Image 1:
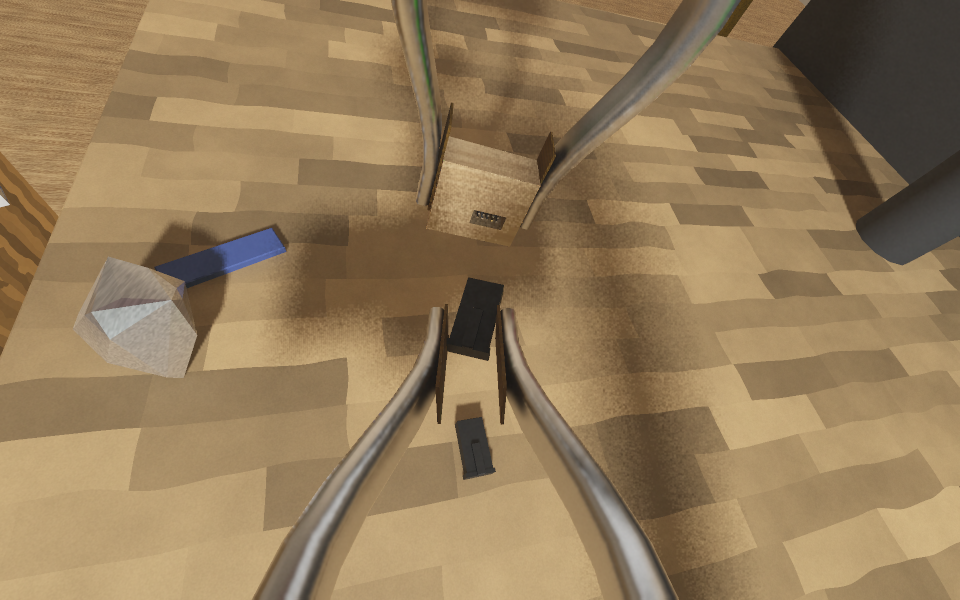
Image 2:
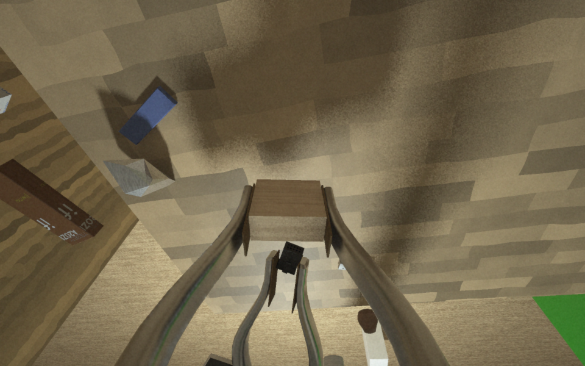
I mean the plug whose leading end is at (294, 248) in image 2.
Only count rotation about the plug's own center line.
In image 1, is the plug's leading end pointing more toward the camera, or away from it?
Away

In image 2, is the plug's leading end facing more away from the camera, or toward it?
Toward

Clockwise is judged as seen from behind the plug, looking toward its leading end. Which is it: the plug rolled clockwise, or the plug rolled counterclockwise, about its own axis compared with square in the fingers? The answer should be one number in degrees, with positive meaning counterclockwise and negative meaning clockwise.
1
